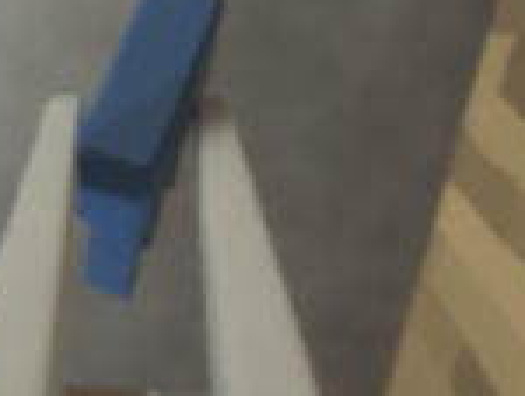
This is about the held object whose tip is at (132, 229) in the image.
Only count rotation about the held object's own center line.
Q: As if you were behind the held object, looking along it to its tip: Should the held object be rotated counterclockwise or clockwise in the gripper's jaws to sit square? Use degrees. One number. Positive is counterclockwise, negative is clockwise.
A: +20
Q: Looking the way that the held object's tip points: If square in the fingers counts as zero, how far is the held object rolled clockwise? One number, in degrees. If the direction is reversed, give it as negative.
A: +20
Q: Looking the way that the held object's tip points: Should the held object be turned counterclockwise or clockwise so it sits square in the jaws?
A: counterclockwise
